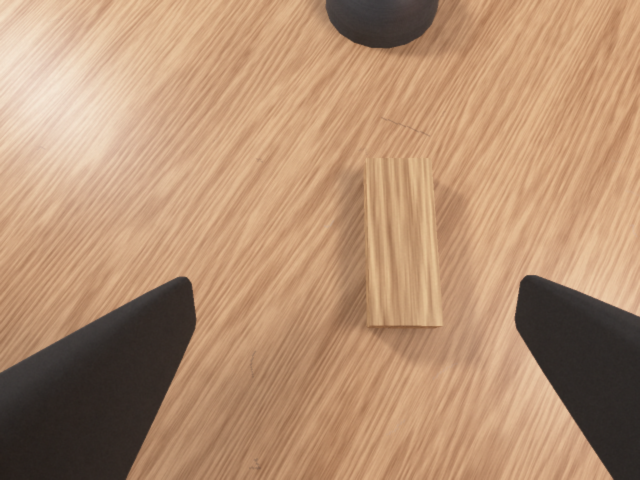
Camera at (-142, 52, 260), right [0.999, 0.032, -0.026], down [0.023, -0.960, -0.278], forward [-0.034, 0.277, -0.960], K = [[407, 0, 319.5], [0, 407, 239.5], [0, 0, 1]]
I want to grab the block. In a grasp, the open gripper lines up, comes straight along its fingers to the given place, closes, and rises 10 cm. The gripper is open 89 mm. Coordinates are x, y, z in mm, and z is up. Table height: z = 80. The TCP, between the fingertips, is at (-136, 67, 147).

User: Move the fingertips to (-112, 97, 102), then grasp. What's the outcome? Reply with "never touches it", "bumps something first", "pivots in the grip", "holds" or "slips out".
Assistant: never touches it
